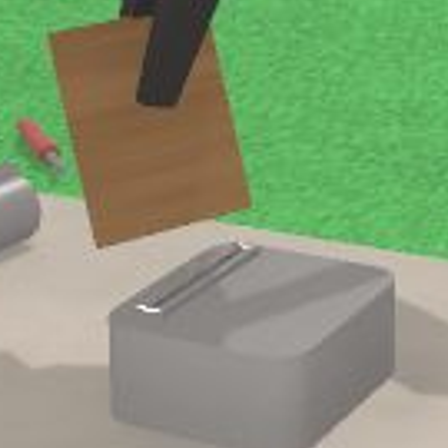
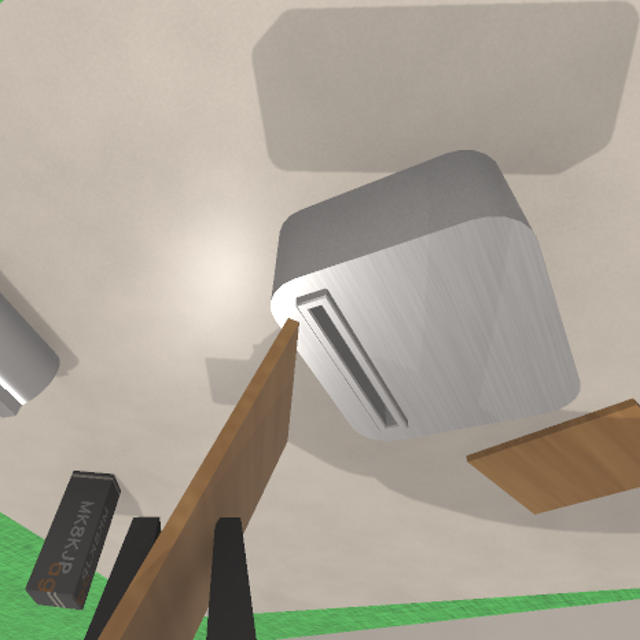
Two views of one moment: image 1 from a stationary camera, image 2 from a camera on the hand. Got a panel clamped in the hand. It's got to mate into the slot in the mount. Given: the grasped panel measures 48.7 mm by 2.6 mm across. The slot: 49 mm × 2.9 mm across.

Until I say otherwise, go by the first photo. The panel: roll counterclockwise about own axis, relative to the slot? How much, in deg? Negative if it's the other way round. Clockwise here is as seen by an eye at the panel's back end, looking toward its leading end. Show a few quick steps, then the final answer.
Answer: Across its leading end, its midline runs from (98, 249) to (251, 207)
Matched to the slot, that would run from (128, 244) to (221, 212)
So it's rolled about 31° clockwise
Answer: -31
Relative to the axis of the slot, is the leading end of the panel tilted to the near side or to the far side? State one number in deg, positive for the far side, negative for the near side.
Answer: -17
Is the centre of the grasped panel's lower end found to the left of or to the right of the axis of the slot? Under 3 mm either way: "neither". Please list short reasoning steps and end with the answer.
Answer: Leading end at (176, 227), slot at (200, 274)
Gap along the axis ≈ 7.8 mm
Pushed straight in, it lands at (176, 254)
Its miss has a component of 23.2 px left
Scale that way ≈ 3.63 px/mm
Offset = 23.2 / 3.63 = 6.4 mm
Answer: Left
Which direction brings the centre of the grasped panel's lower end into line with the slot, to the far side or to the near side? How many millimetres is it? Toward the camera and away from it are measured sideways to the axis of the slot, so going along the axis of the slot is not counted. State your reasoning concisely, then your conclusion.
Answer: The first photo: leading end at (176, 227), slot at (200, 274)
The second photo: leading end at (288, 386), slot at (357, 373)
Let g be the gap along the axis, d the offset away from the first photo's camera, and s the offset to the right in the first photo
s ≈ -6.4 mm
In the first photo it looks 13.1 mm out along the axis: 0.93 g + 0.37 d = 13.1
In the second photo it looks -16.3 mm across the axis (right is positive): -0.78 d + 0.63 s = -16.3
Solving: g = 7.8 mm, d = 15.7 mm
Answer: Near side, 15.7 mm
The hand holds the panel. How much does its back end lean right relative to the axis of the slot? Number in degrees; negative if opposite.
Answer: -12
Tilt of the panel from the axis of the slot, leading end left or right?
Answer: Right
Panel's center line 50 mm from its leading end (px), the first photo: (135, 53)
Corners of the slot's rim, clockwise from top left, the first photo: (148, 304), (239, 244), (248, 246), (158, 306)
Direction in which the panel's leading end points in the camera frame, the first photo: [0.23, 0.97, 0.00]
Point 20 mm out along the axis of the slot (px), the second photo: (361, 447)
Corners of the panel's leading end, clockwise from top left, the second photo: (288, 317), (299, 321), (287, 440), (279, 436)
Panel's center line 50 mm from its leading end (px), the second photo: (170, 613)
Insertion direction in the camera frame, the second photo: [0.12, -0.60, 0.79]
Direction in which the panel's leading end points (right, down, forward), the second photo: [0.45, -0.57, 0.68]
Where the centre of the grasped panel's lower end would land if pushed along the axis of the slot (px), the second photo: (290, 360)
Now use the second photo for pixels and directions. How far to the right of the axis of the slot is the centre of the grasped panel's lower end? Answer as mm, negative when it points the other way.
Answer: -16.7
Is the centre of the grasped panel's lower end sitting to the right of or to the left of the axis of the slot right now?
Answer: Left
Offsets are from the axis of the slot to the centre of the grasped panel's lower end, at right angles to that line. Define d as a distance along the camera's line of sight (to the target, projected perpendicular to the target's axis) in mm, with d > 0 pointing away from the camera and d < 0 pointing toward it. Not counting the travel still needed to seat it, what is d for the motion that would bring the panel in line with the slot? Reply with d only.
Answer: 3.6
